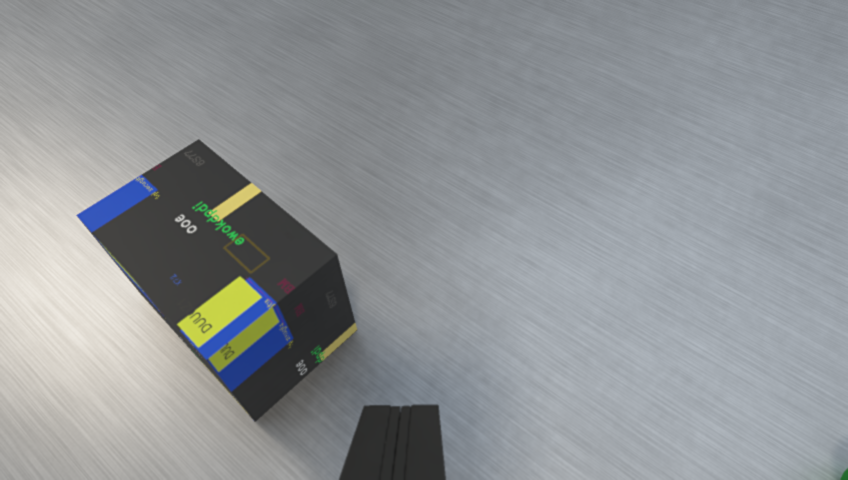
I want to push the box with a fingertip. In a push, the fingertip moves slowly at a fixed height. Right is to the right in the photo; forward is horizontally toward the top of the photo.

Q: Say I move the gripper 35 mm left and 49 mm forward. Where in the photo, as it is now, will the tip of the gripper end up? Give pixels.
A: (289, 273)

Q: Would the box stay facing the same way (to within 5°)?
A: No.
